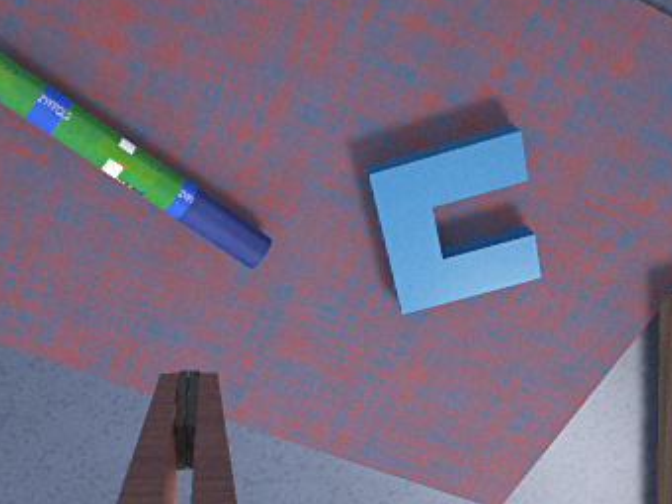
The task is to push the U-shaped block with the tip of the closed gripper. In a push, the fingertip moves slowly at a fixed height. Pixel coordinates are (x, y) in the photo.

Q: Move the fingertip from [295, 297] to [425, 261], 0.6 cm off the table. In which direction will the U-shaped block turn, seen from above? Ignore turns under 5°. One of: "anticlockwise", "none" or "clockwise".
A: anticlockwise
